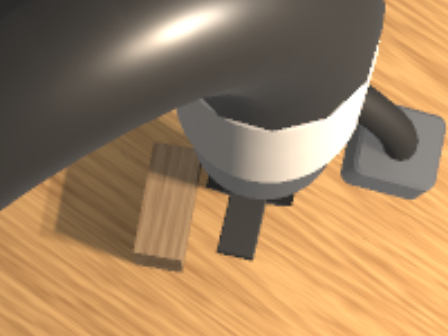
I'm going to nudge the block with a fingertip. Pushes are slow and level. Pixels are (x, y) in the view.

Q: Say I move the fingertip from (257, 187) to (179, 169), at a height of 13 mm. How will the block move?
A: It slides, and turns counterclockwise by about 30° (seen from above).
